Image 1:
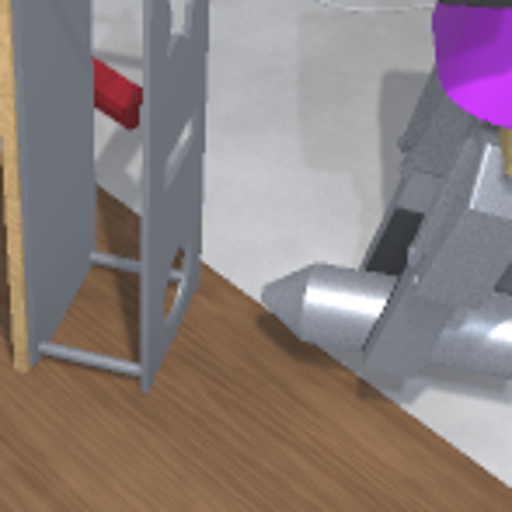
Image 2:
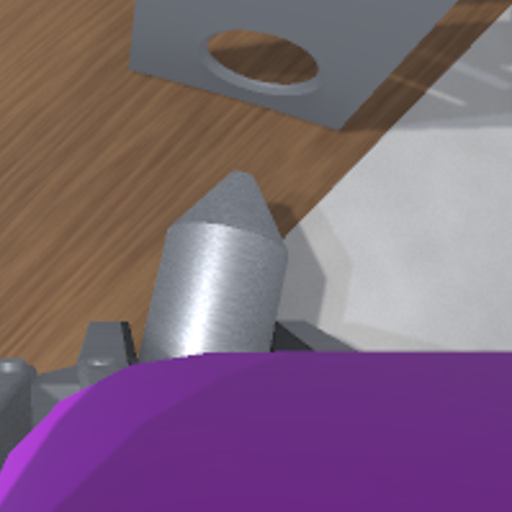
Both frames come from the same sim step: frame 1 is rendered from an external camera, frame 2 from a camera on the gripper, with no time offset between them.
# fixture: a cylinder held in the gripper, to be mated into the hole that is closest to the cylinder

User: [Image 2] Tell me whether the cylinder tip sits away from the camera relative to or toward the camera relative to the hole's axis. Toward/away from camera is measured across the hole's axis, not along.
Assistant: Toward

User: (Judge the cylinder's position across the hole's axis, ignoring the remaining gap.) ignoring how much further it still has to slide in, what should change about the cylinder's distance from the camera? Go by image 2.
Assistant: make it farther

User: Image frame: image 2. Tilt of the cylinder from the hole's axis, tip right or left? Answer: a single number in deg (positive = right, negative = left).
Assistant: -2

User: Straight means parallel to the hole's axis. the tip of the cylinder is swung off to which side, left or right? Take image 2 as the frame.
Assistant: left

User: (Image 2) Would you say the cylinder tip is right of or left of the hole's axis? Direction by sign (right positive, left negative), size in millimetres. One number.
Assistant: 2.2

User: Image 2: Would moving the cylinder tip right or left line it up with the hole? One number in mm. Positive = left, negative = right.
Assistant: 2.2

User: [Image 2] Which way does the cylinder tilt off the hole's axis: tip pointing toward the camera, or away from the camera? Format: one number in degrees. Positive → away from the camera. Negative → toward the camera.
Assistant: 2
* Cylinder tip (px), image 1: (263, 293)
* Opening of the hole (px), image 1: (177, 282)
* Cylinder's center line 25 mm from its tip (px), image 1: (326, 304)
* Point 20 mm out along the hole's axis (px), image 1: (226, 293)
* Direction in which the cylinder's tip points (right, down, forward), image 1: [-0.97, -0.17, 0.16]
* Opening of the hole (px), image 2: (261, 64)
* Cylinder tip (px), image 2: (242, 176)
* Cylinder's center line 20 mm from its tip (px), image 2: (226, 249)
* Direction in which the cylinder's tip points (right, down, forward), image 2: [0.22, -0.97, 0.07]
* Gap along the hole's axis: 34.0 mm
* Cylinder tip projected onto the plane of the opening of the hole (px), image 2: (270, 62)
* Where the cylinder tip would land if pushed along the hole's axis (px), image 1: (179, 273)

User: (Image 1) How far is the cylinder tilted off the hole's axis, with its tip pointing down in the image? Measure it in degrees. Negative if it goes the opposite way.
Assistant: 2

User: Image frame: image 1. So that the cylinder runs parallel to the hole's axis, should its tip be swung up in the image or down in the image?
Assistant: Up
